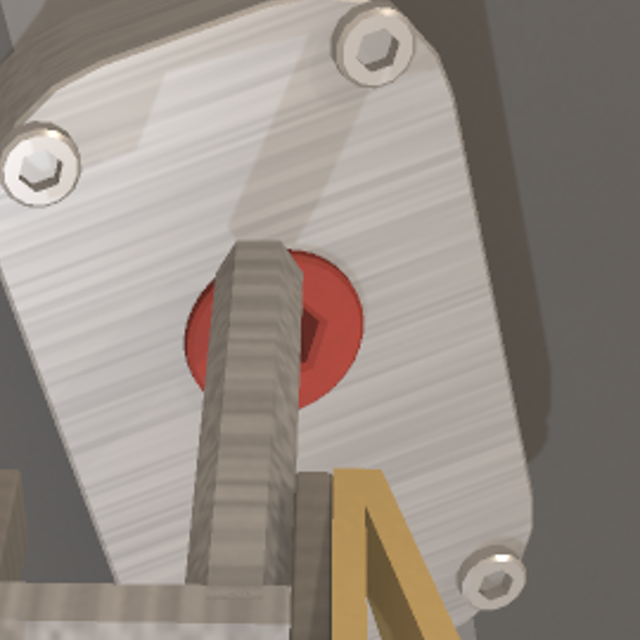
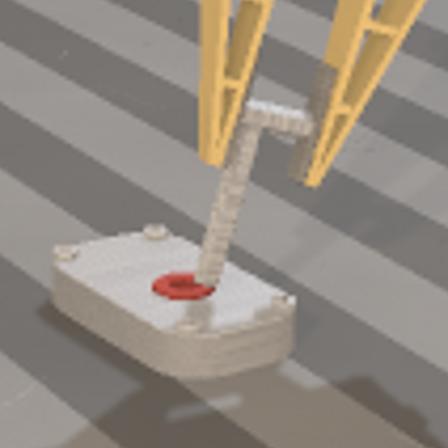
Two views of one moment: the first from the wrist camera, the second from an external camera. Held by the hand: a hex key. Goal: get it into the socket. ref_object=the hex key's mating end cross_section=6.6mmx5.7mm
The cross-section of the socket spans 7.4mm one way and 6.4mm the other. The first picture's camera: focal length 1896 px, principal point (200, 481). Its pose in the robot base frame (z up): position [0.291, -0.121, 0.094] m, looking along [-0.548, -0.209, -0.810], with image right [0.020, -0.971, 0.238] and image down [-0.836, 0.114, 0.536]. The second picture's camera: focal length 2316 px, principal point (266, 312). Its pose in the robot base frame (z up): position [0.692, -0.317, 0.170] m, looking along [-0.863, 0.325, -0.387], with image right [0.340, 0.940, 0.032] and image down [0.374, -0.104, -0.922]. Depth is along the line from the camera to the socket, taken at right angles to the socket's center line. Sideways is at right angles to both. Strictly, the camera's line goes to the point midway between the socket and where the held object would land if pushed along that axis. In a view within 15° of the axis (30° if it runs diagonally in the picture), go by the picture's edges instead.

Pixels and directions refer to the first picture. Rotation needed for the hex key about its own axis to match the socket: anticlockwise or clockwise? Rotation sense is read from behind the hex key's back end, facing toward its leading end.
anticlockwise
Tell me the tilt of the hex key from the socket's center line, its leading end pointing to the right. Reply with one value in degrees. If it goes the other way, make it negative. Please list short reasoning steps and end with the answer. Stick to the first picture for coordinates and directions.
Leading end at (259, 270)
30 mm back along its center line: (242, 526)
If it were straight, that would be at (385, 483)
The difference has a component of 145.3 px to the left
At about 15.93 px/mm, that's 145.3 / 15.93 = 9.1 mm
Its back end leans asin(9.1 / 30) = 18° that way, so its leading end points to the right
Final answer: 18
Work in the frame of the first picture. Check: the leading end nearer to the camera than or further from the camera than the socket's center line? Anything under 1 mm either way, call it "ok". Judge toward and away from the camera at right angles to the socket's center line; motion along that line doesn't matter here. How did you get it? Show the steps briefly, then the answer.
The first picture: leading end at (259, 270), socket at (277, 340)
The second picture: leading end at (205, 283), socket at (183, 283)
Let g be the gap along the axis, d the offset away from the first picture's camera, and s the offset to the right in the first picture
s ≈ 1.5 mm
In the first picture it looks -5.3 mm out along the axis: 0.55 g + 0.84 d - 0.01 s = -5.3
In the second picture it looks 0.0 mm out along the axis: 0.93 g + 0.26 d - 0.27 s = 0.0
Solving: g = 2.7 mm, d = -8.1 mm
Final answer: nearer
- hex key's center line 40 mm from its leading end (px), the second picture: (252, 116)
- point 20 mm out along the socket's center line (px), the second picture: (185, 202)
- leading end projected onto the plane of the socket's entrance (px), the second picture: (204, 294)
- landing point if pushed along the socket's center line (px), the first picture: (250, 254)
